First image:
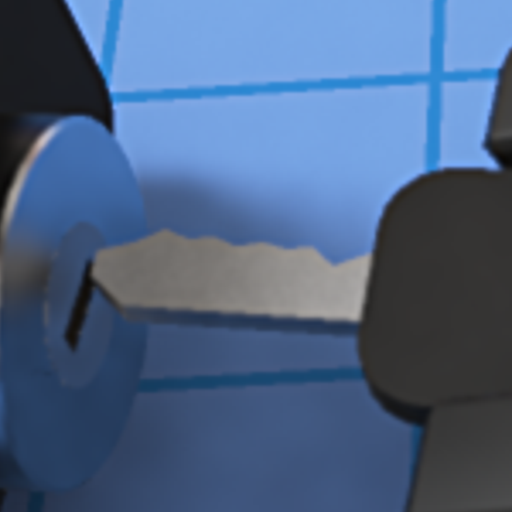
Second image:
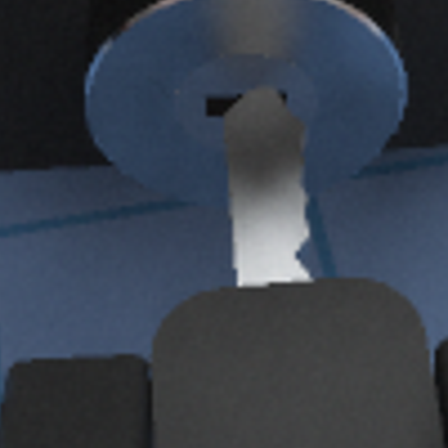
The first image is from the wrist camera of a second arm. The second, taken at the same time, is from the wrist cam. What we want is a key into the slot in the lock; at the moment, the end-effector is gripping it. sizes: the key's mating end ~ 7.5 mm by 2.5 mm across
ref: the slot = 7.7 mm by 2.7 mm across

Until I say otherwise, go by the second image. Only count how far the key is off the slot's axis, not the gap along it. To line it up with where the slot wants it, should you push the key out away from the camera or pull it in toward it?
Push out
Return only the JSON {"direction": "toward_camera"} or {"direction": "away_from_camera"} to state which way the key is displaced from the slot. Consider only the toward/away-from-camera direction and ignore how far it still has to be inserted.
{"direction": "toward_camera"}
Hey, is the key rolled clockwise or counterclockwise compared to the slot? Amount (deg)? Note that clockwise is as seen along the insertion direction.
0°
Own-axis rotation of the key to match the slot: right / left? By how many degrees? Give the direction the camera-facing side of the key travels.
0°
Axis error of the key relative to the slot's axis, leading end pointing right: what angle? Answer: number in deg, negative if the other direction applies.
-2
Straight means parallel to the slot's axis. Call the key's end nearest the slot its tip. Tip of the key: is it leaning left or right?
Left.
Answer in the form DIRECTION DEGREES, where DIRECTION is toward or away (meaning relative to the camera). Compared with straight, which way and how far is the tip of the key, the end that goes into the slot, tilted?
toward 4
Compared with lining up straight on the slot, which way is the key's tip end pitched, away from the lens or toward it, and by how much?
Toward the lens, 4°
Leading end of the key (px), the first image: (98, 271)
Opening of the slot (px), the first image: (81, 305)
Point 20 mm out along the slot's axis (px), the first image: (320, 319)
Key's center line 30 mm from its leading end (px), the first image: (470, 295)
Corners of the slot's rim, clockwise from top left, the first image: (88, 256), (98, 274), (73, 354), (62, 336)
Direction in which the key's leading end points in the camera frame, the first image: [-1.00, -0.06, 0.03]
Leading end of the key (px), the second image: (262, 96)
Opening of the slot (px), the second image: (246, 104)
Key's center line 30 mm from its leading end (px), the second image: (291, 375)
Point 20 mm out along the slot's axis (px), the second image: (255, 270)
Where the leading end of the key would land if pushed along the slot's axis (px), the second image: (261, 81)
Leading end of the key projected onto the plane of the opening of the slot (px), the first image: (74, 269)
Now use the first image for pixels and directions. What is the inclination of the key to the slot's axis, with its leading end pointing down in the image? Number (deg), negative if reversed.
0
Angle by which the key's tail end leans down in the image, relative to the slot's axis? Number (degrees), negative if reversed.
0
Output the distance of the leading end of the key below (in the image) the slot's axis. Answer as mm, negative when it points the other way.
-2.8
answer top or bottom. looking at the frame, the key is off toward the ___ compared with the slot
top
